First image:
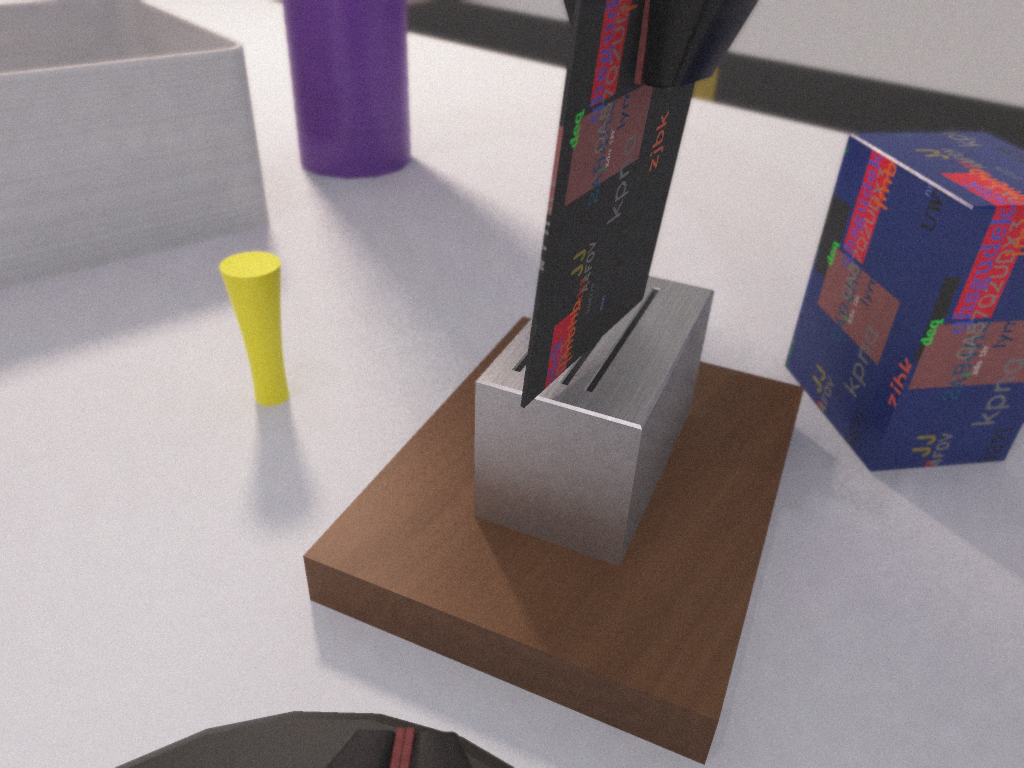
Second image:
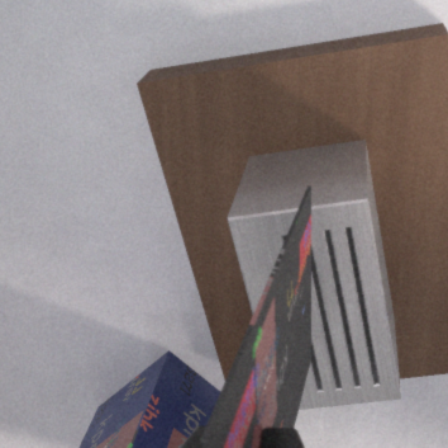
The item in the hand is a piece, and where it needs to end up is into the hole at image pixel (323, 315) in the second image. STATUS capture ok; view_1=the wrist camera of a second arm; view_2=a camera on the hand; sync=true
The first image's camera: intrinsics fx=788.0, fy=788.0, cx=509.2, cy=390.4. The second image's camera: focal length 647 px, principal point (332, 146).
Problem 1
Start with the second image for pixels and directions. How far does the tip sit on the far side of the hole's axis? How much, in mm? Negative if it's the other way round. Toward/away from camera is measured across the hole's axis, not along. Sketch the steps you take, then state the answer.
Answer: The second image: tip at (309, 277), hole at (323, 315)
The first image: tip at (587, 348), hole at (604, 328)
Let g be the gap along the axis, d the offset away from the second image's camera, and s the offset to the right in the second image
s ≈ -4.7 mm
In the second image it looks -9.9 mm out along the axis: 0.61 g + 0.79 d + 0.02 s = -9.9
In the first image it looks -5.0 mm out along the axis: 0.87 g + 0.43 d + 0.24 s = -5.0
Solving: g = 2.7 mm, d = -14.5 mm
Final answer: -14.5
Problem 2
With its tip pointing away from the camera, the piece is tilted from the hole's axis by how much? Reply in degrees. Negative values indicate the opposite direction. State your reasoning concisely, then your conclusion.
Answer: If it were straight, the piece would be seen about 35° from end-on
It's seen about 33° from end-on
Its tail end leans 35 - 33 = 2° towards the camera, so its tip points away from the camera
Final answer: 2
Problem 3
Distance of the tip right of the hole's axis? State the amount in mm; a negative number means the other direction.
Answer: -4.7
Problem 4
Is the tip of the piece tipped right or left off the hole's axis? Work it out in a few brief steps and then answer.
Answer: Tip at (309, 277)
50 mm back along its center line: (268, 409)
If it were straight, that would be at (294, 420)
The difference has a component of 26.6 px left
At about 4.98 px/mm, that's 26.6 / 4.98 = 5.3 mm
Its tail end leans asin(5.3 / 50) = 6° that way, so its tip points right
Final answer: Right
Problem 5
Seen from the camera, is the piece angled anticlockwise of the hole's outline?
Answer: No
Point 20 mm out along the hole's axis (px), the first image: (612, 253)
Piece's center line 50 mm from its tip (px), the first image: (629, 138)
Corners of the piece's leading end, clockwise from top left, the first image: (524, 403), (637, 300), (640, 302), (527, 405)
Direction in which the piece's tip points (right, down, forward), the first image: [-0.09, 0.76, 0.65]
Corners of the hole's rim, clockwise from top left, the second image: (303, 236), (309, 236), (340, 386), (336, 387)
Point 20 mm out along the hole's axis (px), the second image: (319, 365)
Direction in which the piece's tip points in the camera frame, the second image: [0.13, -0.34, 0.93]
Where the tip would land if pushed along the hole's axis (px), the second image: (310, 270)
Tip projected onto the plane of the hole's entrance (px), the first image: (586, 358)
